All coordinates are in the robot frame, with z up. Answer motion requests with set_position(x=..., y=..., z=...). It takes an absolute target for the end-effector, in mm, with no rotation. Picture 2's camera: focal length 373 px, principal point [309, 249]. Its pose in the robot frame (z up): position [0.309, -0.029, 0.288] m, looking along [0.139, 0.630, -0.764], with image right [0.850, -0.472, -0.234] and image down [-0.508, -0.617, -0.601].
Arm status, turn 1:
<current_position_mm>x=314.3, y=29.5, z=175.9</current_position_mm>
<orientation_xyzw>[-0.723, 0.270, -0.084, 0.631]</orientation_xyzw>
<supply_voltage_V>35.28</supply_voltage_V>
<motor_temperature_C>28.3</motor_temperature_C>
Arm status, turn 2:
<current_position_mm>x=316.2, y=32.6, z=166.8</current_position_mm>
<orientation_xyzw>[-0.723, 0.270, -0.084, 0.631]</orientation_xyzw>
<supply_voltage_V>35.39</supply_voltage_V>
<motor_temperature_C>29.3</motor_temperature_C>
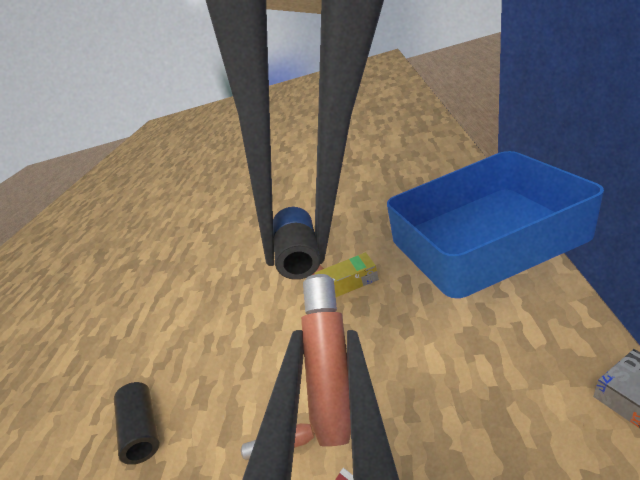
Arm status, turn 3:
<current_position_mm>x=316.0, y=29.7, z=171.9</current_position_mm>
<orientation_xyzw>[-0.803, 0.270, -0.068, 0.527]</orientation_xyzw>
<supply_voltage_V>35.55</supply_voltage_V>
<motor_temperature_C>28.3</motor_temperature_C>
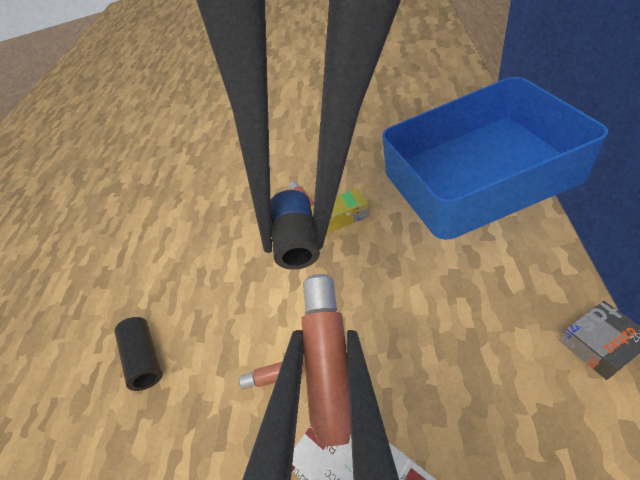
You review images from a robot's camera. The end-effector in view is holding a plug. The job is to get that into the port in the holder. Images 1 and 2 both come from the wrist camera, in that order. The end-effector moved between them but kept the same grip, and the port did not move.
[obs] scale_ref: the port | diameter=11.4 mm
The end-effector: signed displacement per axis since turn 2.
x=-0.2, y=-2.9, z=5.1

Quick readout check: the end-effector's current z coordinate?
171.9
